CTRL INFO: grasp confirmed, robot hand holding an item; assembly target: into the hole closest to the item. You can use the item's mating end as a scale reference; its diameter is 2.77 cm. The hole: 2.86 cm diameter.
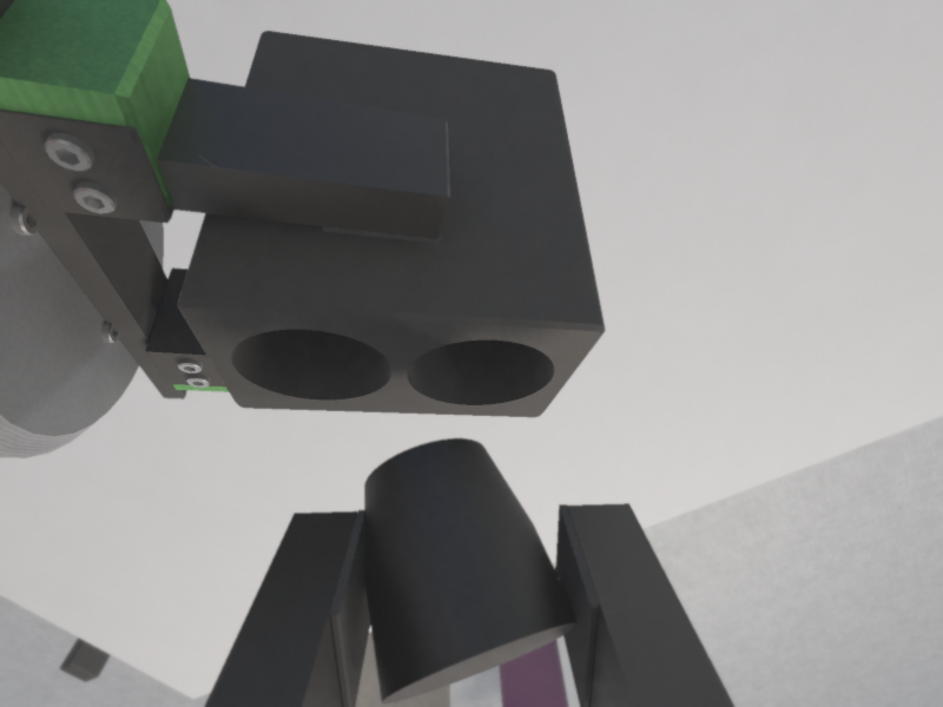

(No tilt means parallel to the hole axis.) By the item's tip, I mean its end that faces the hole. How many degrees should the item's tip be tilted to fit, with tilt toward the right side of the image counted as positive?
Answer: 17°
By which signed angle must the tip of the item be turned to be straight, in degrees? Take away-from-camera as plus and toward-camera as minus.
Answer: -8°
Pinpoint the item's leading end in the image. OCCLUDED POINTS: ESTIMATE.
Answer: (427, 471)
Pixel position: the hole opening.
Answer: (480, 376)
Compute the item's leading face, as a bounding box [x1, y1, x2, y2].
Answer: [364, 438, 486, 501]
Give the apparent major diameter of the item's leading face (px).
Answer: 128 px
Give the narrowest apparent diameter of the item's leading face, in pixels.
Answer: 51 px
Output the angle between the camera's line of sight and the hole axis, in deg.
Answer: 64°
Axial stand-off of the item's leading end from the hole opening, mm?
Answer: 19 mm
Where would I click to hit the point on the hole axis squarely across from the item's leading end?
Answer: (485, 471)
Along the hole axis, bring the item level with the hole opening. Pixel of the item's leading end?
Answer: (428, 375)
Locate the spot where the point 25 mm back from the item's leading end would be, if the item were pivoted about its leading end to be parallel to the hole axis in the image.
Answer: (425, 636)
